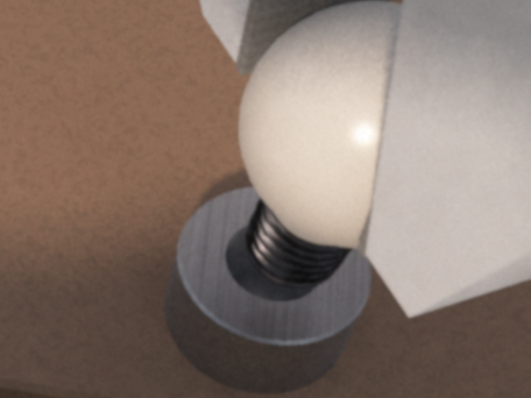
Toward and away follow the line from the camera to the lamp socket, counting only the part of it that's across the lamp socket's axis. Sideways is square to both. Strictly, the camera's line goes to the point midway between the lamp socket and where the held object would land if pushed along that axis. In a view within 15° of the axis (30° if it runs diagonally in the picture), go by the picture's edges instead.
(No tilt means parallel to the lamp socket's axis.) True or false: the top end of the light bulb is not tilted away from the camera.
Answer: True
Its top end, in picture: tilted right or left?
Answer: right
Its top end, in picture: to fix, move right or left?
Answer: left
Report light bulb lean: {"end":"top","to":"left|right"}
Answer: {"end":"top","to":"right"}
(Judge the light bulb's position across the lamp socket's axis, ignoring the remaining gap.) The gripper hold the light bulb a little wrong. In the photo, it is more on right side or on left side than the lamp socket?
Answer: Right side
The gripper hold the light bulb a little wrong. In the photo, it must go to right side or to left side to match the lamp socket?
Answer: Left side
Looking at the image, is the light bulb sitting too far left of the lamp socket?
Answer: No
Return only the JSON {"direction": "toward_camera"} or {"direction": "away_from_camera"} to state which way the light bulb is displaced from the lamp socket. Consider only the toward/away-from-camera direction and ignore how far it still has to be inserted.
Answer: {"direction": "toward_camera"}
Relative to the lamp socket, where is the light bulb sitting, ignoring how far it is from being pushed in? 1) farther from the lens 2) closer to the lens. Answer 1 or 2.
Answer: 2
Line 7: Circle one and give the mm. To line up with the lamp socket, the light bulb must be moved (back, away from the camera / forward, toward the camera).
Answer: Back, away from the camera, 5.1 mm
